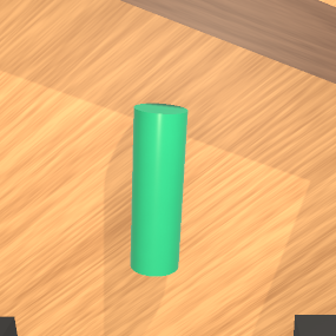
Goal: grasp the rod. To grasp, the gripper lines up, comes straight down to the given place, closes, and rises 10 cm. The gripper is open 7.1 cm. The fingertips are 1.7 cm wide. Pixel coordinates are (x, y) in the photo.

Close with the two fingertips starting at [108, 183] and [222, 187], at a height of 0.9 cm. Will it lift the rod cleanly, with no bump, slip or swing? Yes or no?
Yes
